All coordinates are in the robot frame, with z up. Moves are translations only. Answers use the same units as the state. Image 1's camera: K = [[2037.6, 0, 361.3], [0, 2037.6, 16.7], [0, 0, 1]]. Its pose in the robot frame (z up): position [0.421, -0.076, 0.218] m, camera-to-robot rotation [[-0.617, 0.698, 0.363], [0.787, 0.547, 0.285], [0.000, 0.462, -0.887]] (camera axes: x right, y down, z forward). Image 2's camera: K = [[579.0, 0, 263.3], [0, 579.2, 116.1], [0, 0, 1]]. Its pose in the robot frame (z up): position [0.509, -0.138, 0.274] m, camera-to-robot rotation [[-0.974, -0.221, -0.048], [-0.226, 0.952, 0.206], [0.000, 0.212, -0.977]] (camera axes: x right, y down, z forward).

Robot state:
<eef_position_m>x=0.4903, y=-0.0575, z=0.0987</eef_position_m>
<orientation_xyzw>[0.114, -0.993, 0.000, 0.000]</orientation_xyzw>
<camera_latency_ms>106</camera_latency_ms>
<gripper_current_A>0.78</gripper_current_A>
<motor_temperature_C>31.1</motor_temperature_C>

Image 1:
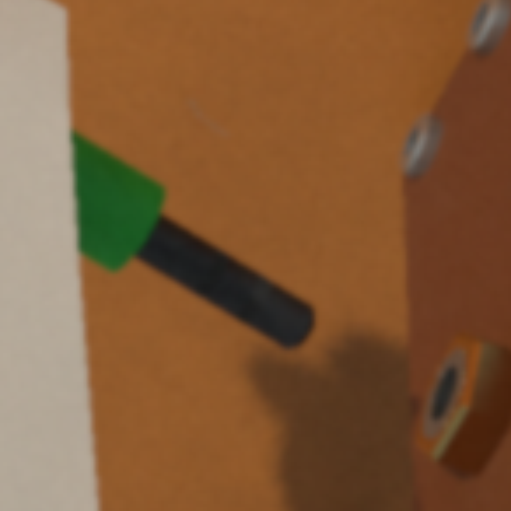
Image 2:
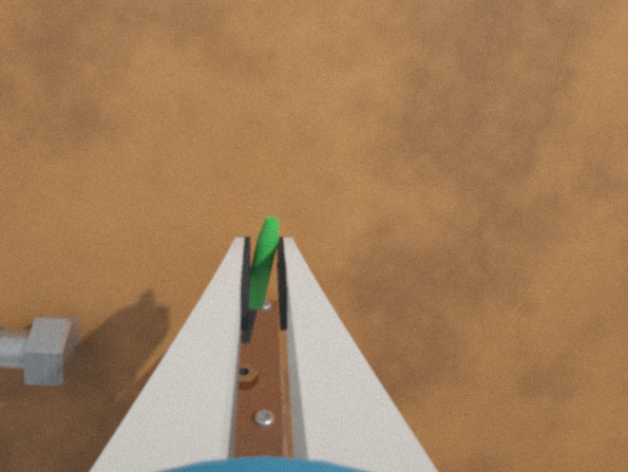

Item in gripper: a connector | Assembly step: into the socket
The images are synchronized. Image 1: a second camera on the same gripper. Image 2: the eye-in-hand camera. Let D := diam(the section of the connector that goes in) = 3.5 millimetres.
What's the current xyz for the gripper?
x=0.4903, y=-0.0575, z=0.0987
